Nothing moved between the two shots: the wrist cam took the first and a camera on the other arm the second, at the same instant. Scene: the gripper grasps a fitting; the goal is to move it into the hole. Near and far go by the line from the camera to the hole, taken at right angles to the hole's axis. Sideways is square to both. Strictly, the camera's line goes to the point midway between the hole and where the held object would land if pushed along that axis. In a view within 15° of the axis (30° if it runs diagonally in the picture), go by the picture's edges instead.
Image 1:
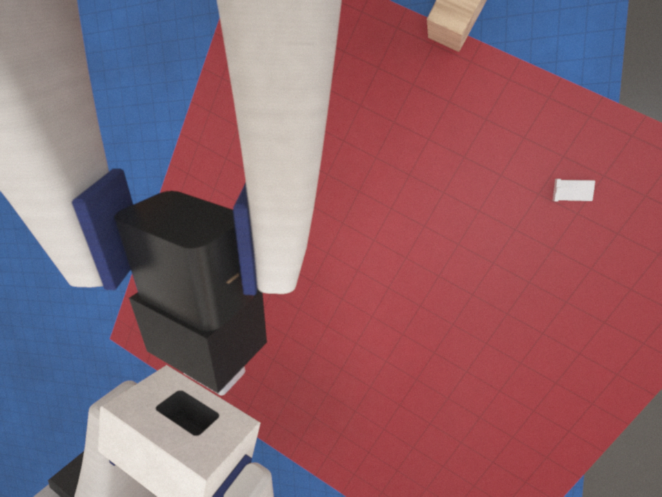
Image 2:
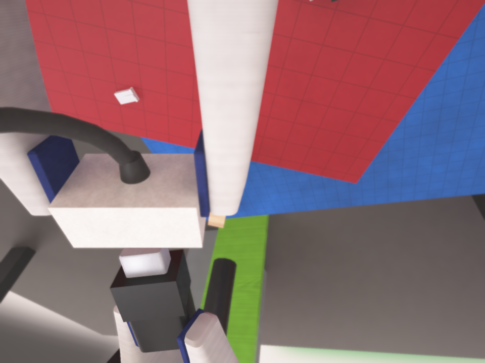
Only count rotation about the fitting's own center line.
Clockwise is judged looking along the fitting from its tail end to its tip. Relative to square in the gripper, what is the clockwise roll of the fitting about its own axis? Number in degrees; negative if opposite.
29

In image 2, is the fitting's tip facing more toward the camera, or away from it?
toward

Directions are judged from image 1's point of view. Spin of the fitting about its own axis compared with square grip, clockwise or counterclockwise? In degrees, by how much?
29° clockwise
